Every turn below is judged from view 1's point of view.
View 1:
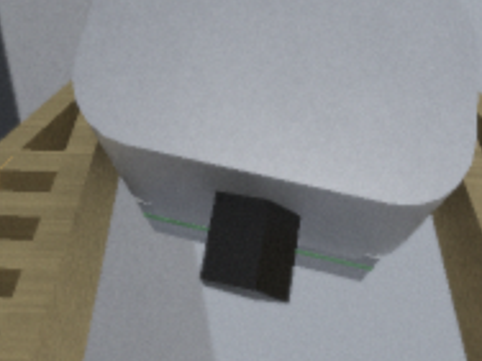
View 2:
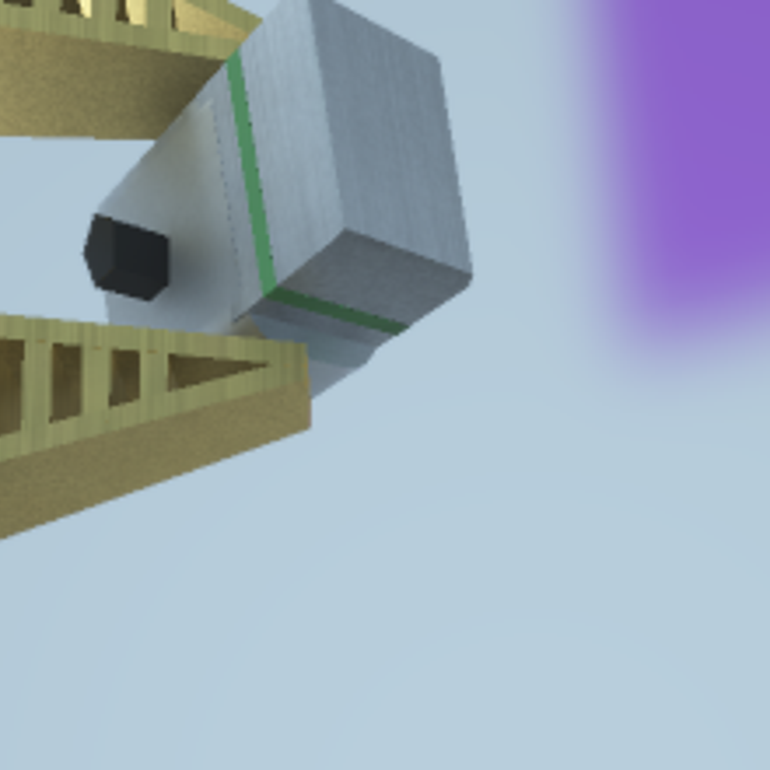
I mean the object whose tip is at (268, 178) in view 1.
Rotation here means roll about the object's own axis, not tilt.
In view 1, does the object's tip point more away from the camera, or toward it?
away
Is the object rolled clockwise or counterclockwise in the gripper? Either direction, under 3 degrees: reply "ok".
clockwise
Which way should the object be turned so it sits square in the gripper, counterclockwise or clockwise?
counterclockwise
